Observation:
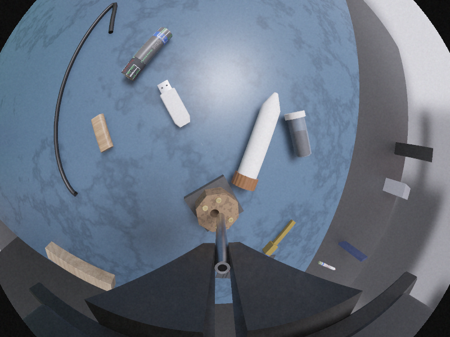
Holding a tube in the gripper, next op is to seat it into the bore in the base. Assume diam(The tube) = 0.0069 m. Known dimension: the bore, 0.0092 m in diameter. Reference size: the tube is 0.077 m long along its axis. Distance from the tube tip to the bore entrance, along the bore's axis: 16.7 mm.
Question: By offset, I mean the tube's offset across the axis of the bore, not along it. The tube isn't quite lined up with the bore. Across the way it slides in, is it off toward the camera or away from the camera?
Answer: toward

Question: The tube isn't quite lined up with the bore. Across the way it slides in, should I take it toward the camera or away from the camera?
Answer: away

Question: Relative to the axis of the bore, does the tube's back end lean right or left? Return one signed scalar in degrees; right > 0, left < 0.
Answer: -6

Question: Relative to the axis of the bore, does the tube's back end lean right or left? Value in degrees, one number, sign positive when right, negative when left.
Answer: -6

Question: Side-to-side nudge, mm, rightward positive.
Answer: -4.4 mm

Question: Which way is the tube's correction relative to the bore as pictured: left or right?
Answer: Left

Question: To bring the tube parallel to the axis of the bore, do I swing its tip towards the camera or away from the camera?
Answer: Towards

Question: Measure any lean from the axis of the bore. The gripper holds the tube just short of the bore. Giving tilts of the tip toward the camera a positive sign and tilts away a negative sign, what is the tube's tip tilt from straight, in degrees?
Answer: -15°

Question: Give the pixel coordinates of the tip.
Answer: (220, 216)

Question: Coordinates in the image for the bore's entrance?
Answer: (214, 213)

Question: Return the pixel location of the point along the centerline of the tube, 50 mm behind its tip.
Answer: (221, 240)

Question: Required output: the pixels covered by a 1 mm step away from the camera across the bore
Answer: 0.9

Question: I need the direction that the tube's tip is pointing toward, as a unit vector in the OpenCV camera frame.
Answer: [-0.03, 0.01, 1.00]

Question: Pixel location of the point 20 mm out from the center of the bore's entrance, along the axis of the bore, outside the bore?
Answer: (218, 223)

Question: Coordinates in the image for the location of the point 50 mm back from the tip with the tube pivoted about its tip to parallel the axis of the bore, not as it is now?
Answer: (236, 253)

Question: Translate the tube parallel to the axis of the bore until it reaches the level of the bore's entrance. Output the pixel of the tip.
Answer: (217, 208)
